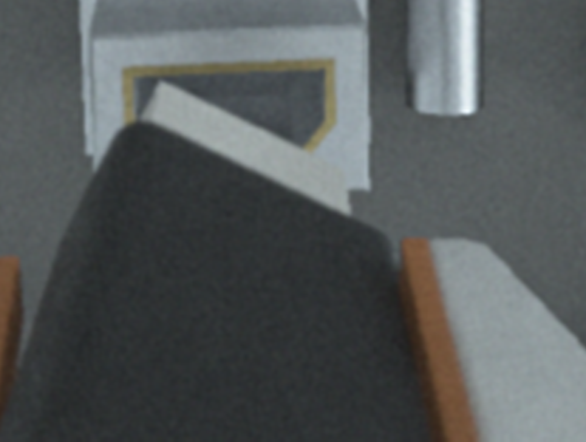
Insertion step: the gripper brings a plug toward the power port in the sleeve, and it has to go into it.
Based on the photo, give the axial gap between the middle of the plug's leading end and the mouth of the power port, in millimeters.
11.2 mm
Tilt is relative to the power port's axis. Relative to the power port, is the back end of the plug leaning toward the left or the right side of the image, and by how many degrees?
Toward the left side, 3 degrees
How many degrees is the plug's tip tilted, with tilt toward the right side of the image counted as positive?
3°
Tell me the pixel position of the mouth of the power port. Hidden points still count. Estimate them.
(230, 115)
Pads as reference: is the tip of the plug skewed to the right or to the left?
right
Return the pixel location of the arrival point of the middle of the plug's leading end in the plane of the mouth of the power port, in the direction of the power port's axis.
(228, 113)
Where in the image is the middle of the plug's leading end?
(232, 163)
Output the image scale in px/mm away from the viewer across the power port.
11.0
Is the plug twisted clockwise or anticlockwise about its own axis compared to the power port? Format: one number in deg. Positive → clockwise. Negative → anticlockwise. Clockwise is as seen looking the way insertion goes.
28
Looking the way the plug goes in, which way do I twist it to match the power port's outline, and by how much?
Counterclockwise, 28°
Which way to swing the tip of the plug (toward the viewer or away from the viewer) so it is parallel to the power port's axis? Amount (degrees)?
0 degrees
